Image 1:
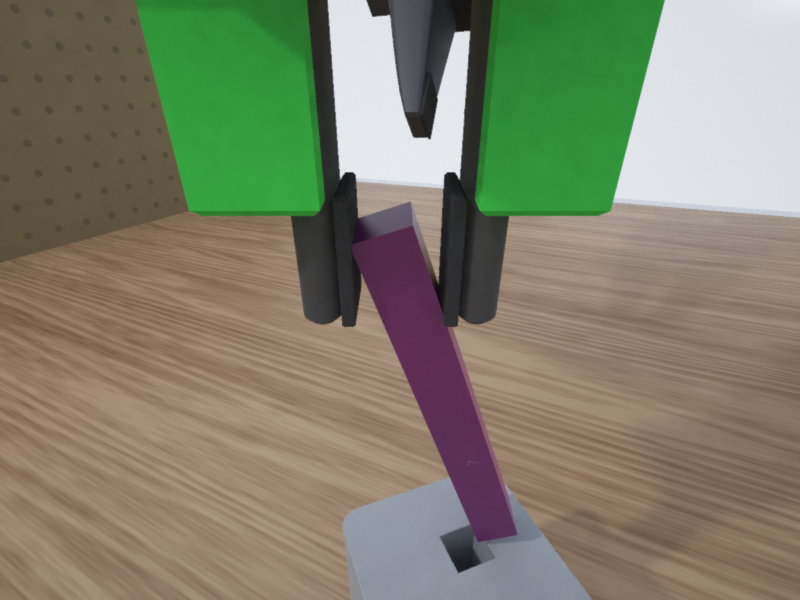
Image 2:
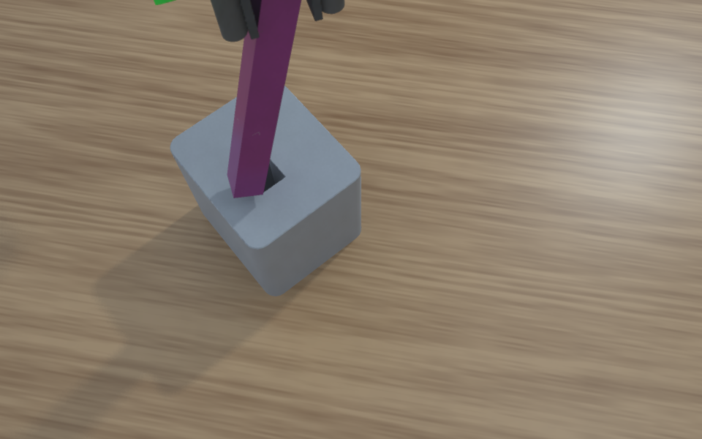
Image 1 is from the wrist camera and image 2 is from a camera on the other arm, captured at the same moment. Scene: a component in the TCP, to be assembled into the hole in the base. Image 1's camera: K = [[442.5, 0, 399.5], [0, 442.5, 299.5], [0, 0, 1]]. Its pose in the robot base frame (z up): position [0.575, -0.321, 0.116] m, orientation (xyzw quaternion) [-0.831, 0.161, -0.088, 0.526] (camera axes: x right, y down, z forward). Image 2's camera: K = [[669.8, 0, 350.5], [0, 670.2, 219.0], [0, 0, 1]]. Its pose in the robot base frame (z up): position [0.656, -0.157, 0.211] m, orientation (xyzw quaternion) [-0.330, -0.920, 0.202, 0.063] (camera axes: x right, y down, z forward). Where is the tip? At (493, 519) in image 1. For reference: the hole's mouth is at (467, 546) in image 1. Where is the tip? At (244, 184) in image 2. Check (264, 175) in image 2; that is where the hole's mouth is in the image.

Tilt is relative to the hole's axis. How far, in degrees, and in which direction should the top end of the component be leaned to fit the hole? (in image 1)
15° to the right
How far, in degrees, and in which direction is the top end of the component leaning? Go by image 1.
15° to the left
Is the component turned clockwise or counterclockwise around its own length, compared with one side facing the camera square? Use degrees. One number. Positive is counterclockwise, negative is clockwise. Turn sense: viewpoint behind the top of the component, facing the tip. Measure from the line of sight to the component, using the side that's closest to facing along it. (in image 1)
-10
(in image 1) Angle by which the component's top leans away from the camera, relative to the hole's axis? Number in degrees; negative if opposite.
-11
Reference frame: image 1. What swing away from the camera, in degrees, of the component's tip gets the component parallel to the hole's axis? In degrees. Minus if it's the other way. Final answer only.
-11
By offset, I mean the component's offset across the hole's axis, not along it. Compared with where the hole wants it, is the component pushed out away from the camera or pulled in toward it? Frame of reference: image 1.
Pushed out
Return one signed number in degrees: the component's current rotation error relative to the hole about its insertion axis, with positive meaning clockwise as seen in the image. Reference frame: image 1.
22
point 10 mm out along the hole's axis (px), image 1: (468, 518)
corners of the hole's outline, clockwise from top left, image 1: (439, 536), (474, 522), (496, 557), (458, 572)
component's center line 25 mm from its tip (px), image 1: (470, 457)
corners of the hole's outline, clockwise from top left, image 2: (243, 173), (267, 156), (285, 176), (261, 194)
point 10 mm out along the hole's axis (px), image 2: (260, 160)
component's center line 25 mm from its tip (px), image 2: (253, 131)
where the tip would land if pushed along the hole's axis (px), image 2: (247, 190)
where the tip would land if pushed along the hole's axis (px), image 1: (492, 531)
